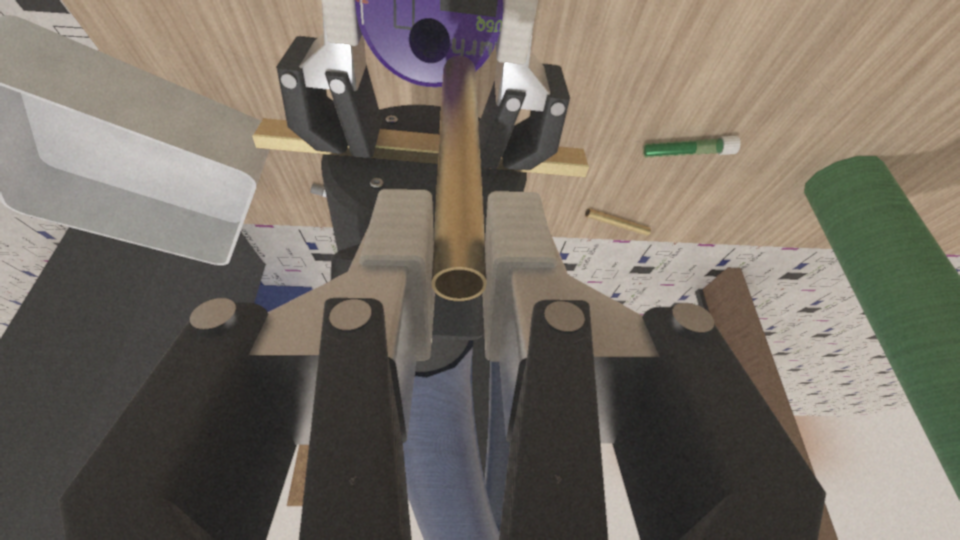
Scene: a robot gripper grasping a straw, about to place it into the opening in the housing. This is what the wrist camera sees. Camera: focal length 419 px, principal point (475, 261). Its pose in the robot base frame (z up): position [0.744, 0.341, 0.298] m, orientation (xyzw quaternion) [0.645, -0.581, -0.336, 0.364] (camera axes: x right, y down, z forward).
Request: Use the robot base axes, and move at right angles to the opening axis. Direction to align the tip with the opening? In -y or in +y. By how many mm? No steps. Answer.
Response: 9.3 mm +y
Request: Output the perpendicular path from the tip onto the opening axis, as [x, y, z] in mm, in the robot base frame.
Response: [6.0, 9.3, -2.0]
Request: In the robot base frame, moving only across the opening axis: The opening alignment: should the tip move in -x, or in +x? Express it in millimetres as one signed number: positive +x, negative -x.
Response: 6.0
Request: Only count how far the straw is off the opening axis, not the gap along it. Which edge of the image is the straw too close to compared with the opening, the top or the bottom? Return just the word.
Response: bottom
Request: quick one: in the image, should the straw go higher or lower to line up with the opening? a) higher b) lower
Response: a
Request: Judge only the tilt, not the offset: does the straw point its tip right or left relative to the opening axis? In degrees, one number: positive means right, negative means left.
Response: 0
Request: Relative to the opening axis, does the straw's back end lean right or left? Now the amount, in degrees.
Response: 0 degrees
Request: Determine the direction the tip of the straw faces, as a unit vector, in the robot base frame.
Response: [-0.17, 0.02, -0.98]
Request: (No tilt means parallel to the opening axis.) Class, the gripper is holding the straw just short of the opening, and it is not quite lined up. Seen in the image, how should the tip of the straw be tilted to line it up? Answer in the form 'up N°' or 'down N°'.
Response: down 9°
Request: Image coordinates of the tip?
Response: (459, 72)
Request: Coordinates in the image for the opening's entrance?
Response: (429, 41)
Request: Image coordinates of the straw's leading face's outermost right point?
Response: (475, 72)
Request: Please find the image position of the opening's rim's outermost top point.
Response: (428, 17)
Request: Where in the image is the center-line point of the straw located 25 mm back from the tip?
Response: (459, 117)
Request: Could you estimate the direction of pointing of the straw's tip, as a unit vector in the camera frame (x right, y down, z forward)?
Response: [-0.03, -0.76, 0.65]
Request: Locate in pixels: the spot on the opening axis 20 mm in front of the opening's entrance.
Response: (424, 61)
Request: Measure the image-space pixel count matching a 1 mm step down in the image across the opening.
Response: 3.7
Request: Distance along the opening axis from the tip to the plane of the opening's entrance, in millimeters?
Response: Unclear from nearly end-on: roughly 0 to 12 mm. A side view would help.
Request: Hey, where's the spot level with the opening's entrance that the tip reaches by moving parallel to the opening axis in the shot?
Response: (459, 67)
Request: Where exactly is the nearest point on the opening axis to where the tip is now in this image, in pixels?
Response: (428, 45)
